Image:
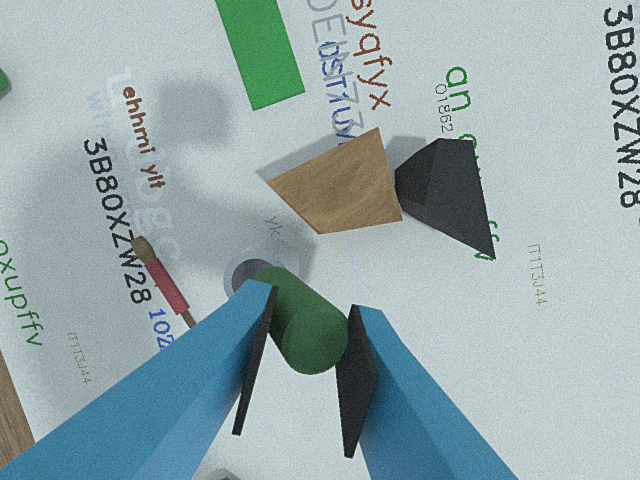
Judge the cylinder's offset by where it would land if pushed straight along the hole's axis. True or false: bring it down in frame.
False
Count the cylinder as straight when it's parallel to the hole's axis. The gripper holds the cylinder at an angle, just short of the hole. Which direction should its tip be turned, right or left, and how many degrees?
Right, 26 degrees
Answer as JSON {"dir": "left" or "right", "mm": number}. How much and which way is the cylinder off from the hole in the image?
{"dir": "right", "mm": 8.4}
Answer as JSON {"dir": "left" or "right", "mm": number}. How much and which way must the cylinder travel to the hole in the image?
{"dir": "left", "mm": 8.4}
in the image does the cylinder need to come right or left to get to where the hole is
left
